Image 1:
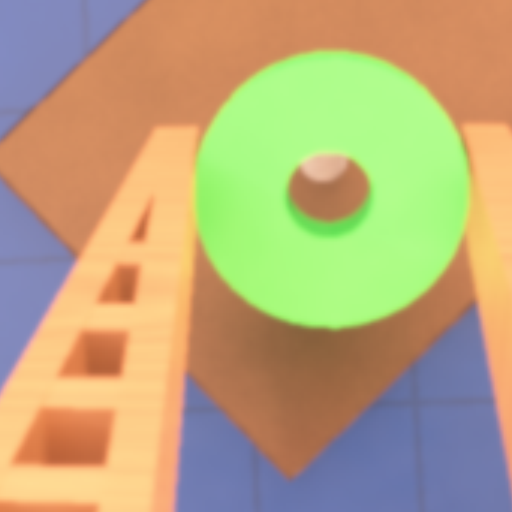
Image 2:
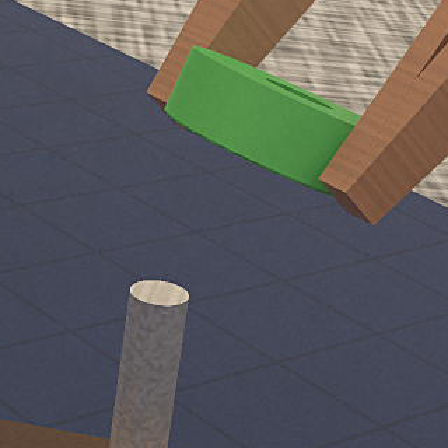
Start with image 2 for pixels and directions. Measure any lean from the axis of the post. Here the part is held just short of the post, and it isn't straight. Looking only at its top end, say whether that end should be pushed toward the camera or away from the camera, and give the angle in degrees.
Toward the camera, 13°

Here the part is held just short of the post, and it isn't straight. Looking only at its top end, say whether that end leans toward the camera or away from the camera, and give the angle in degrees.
Away from the camera, 13°

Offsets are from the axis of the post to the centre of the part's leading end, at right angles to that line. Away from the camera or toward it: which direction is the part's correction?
Toward the camera.

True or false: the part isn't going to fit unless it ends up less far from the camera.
True

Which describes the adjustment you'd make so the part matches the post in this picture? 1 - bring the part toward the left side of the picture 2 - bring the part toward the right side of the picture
1

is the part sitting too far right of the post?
yes

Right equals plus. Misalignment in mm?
10.4 mm

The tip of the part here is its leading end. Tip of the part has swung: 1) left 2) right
1

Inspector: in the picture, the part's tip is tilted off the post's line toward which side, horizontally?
Left

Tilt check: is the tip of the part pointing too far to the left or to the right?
left
